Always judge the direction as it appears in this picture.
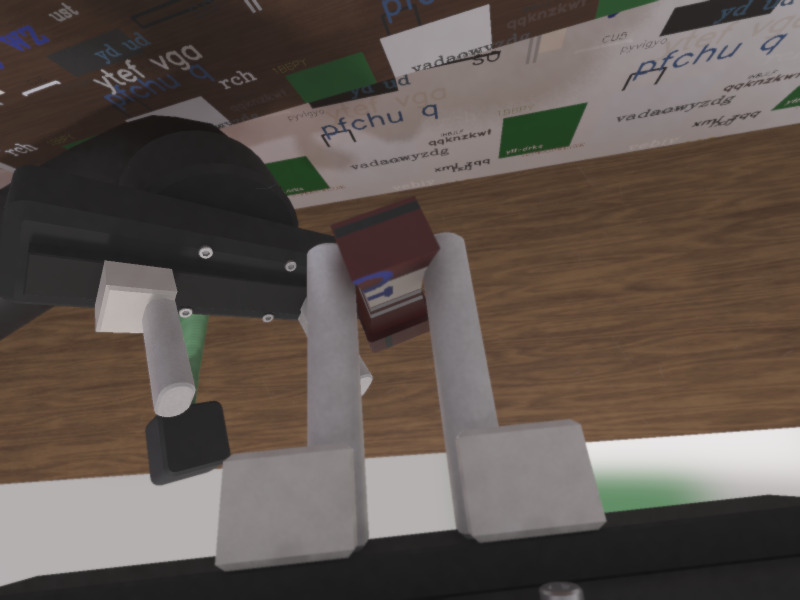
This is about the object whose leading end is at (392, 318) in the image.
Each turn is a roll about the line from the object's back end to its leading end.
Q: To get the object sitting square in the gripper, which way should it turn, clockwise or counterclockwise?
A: Clockwise
